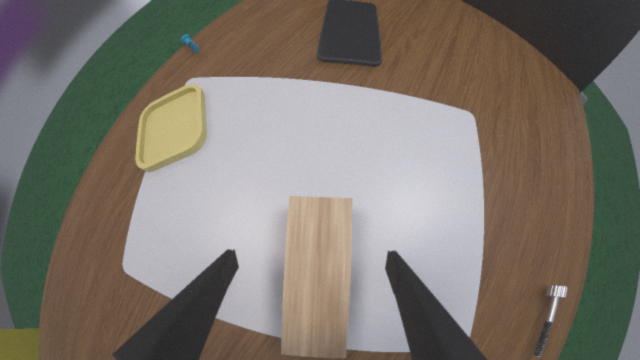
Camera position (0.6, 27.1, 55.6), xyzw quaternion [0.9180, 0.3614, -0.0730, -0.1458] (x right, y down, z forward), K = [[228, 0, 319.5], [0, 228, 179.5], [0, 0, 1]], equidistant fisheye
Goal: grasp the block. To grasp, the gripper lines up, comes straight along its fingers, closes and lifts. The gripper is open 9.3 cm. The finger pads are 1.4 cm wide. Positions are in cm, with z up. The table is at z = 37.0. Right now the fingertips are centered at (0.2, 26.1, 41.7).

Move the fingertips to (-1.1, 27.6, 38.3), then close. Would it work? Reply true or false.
true
